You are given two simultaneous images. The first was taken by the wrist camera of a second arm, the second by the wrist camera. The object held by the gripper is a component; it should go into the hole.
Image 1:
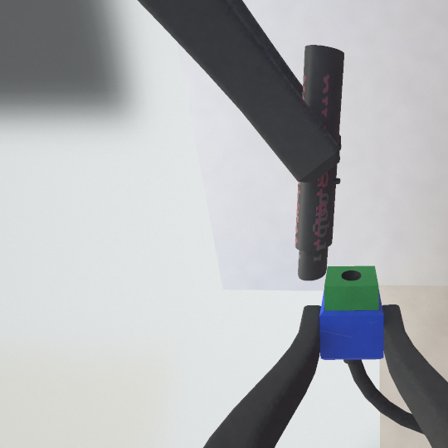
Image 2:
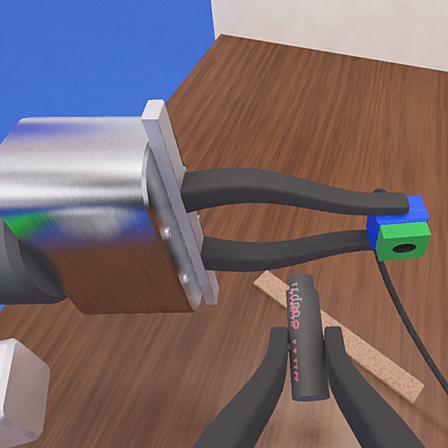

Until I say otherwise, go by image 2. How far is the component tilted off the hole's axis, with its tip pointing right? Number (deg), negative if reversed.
2.2
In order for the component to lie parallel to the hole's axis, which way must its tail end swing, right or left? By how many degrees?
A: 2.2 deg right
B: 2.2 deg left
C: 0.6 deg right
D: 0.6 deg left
A
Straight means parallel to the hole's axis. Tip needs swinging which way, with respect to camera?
Away from the camera.
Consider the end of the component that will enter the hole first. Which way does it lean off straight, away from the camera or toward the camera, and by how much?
Toward the camera, 4.2°
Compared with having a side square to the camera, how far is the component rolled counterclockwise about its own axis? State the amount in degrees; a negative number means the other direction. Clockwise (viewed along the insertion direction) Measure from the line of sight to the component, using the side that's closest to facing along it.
-16.0
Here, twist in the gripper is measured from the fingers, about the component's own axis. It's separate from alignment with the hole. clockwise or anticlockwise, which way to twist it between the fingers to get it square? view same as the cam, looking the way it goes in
anticlockwise
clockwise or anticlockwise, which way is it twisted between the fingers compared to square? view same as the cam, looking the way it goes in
clockwise
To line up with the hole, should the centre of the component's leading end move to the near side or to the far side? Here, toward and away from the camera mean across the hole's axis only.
far side
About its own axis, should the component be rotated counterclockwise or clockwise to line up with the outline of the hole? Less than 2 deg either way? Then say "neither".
counterclockwise
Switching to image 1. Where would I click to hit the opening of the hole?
(351, 275)
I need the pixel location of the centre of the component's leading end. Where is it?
(312, 273)
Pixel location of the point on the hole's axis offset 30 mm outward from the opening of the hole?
(350, 185)
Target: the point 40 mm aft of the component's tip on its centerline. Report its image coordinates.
(323, 86)
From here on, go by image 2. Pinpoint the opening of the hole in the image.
(404, 248)
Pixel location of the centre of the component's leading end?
(301, 276)
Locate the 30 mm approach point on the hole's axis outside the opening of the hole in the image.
(423, 306)
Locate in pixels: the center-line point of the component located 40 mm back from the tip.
(309, 377)
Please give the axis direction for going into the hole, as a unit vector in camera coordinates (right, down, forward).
[-0.11, -0.76, 0.65]
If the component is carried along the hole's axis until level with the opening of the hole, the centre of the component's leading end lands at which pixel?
(297, 245)
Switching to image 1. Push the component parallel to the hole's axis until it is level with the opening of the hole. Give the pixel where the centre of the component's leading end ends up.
(314, 342)
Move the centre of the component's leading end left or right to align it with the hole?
right
